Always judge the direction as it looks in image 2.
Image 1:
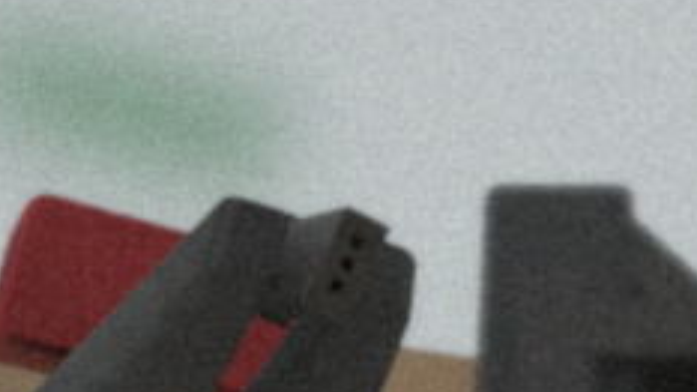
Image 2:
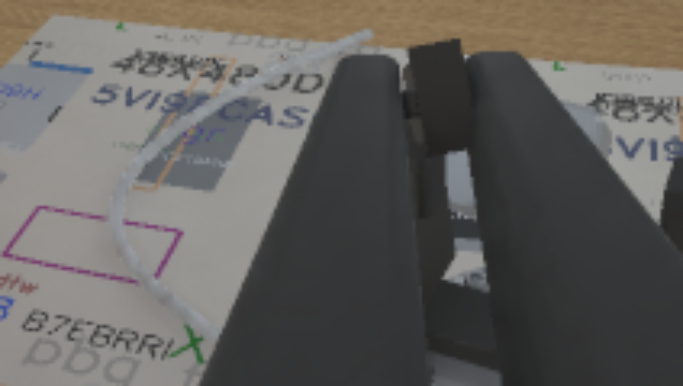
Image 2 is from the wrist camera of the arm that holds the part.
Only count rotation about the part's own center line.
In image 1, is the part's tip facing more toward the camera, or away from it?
Toward
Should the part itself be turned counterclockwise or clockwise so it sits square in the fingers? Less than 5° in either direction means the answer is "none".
Clockwise
